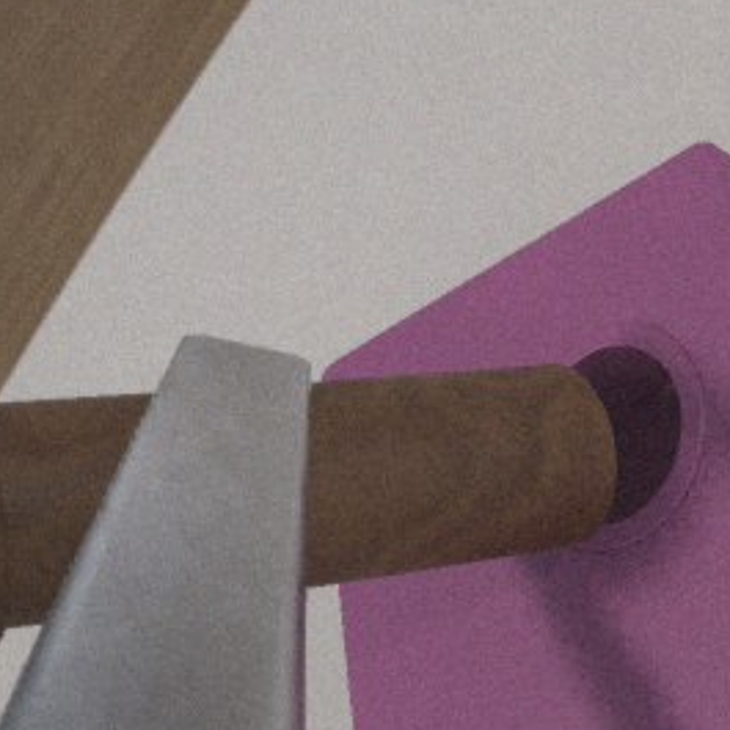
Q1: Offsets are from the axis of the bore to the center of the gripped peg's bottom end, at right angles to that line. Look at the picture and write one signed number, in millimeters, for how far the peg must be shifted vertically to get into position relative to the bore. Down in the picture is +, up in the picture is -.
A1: -4.2 mm
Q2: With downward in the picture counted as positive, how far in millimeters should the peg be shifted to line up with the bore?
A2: -4.2 mm
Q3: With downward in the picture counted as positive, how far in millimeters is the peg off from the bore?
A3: +4.2 mm
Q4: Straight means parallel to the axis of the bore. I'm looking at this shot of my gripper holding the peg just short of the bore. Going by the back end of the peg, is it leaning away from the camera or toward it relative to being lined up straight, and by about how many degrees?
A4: Away from the camera, 10°
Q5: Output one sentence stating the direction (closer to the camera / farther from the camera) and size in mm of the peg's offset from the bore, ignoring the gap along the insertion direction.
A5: The peg is 2.2 mm farther from the camera.
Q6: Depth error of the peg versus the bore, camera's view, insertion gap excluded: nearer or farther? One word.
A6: farther
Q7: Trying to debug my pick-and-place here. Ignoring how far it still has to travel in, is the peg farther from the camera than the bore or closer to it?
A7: Farther
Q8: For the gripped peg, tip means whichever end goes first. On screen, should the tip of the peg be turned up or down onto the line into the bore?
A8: down
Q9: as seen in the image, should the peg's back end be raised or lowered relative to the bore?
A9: it should be raised.
